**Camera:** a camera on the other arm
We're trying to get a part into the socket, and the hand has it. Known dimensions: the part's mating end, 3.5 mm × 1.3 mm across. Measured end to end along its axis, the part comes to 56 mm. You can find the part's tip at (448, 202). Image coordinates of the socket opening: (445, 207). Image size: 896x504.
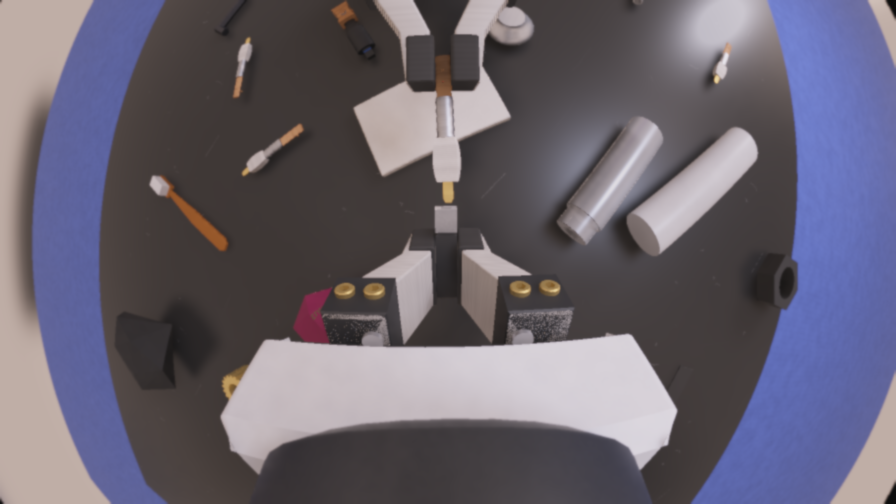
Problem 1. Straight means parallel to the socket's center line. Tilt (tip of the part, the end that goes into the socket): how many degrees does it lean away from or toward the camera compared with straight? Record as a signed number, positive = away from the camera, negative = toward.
-11°

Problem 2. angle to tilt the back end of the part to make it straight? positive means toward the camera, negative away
+11°

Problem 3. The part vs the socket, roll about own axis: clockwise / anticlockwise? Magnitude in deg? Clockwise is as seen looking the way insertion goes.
Can't tell exactly from this view: somewhere between 38 deg clockwise and 9 deg anticlockwise. A closer look or another angle would help.

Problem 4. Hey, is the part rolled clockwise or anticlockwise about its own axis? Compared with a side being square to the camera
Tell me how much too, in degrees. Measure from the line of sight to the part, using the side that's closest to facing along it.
Unclear from this view: probably between 36 deg clockwise and 11 deg anticlockwise. A closer look or another angle would help.

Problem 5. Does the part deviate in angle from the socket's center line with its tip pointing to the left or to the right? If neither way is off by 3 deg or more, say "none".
none

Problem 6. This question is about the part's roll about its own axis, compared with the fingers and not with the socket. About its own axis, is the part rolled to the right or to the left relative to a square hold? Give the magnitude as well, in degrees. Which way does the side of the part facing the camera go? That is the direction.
Can't tell exactly from this view: probably between 49 deg left and 2 deg left. A closer look or another angle would help.
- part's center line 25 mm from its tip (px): (445, 133)
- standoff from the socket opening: 1.9 mm
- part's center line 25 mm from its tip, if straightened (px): (447, 131)
